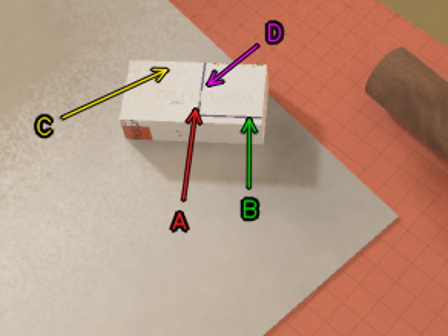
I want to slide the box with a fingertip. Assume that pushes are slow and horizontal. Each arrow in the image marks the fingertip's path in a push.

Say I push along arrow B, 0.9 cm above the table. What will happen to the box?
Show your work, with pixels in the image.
The push goes from (248, 187) to (249, 119).
In the image, it goes mostly up.
The center of mass is at (196, 101).
The push's line passes right of the center of mass.
Pushing up, right of the center of mass, turns it counterclockwise.
Answer: It slides, and turns counterclockwise by about 30° (seen from above).
